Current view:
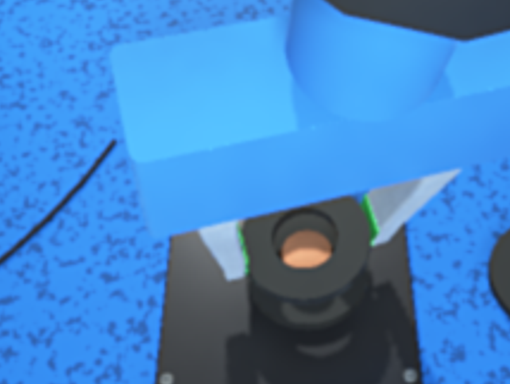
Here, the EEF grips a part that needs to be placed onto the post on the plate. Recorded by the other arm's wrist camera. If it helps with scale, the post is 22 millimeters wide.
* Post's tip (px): (306, 252)
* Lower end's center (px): (305, 243)
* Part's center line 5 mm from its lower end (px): (305, 238)
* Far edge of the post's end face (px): (306, 230)
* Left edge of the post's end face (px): (282, 252)
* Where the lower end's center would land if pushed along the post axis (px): (306, 249)
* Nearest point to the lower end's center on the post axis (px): (306, 246)
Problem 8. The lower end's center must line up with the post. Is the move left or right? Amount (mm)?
0 mm
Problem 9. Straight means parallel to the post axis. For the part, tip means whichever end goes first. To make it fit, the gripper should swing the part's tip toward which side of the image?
Left
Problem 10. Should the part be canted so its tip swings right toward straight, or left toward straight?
Left
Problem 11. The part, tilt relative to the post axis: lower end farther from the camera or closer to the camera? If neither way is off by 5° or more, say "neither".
neither
